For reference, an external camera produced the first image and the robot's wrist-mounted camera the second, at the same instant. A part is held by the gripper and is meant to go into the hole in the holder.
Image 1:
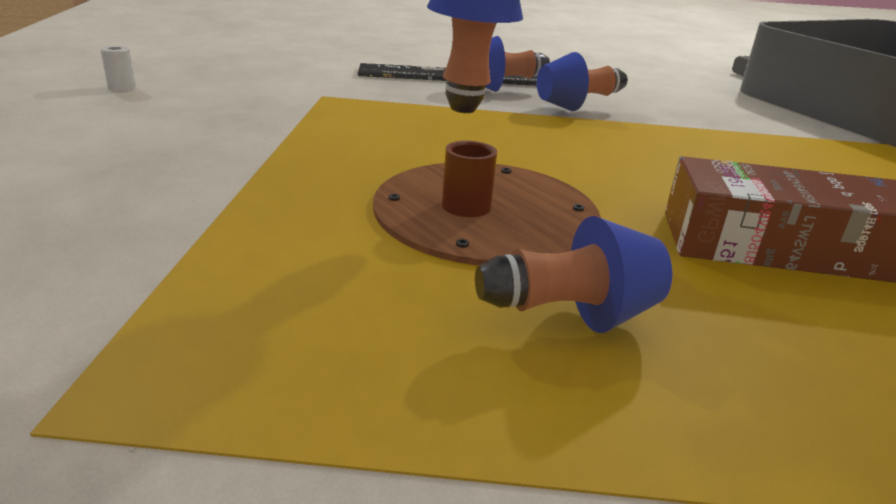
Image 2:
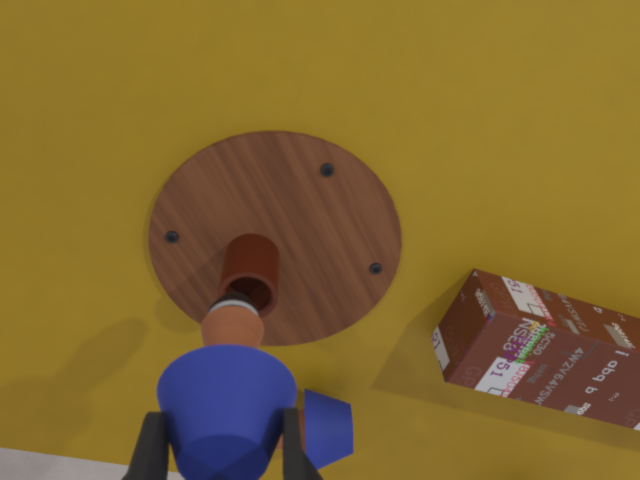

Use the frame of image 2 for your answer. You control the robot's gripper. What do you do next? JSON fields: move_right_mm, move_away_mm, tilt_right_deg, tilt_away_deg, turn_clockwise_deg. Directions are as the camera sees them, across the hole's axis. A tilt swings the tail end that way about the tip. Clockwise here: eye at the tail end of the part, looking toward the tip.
{"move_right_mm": 3.6, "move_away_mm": 6.8, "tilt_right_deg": -3, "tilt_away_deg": -1, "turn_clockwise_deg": 0}
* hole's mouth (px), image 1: [471, 149]
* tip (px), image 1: [462, 109]
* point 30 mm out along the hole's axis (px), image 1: [479, 63]
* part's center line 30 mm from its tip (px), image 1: [474, 20]
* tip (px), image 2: [234, 303]
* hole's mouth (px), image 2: [247, 297]
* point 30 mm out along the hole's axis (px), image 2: [239, 368]
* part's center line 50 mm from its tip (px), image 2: [222, 461]
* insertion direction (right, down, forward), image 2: [-0.04, -0.53, 0.85]
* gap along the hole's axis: 12.2 mm
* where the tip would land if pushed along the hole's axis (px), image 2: [238, 277]
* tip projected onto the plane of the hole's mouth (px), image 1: [460, 142]

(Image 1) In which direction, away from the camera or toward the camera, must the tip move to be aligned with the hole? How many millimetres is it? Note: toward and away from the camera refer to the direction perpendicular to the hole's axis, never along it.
toward, 6.4 mm

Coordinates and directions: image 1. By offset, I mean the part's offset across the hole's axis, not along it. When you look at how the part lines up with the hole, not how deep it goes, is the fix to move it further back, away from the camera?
No
